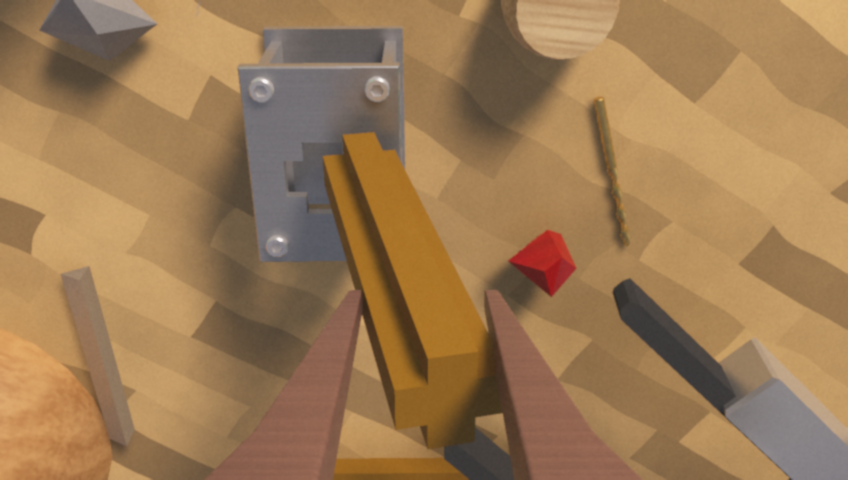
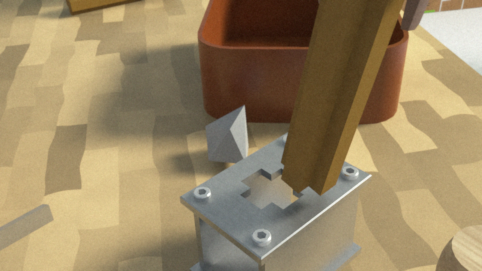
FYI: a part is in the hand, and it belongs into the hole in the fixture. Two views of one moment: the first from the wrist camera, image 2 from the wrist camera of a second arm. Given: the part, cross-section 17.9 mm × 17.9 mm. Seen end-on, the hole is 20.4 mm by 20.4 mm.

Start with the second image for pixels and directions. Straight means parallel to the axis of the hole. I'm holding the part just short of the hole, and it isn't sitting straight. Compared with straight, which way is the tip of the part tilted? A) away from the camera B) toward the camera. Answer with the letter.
A
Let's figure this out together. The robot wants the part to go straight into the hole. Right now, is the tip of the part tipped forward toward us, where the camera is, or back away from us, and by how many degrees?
Back away from us, 9 degrees.
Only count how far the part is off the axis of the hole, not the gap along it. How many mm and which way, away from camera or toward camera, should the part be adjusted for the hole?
1.6 mm away from the camera.
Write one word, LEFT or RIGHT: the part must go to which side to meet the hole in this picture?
LEFT
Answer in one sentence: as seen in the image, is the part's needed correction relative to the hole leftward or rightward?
Its needed correction is leftward.
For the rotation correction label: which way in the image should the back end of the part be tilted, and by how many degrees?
Left, 9°
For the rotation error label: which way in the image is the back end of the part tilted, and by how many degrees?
Right, 9°
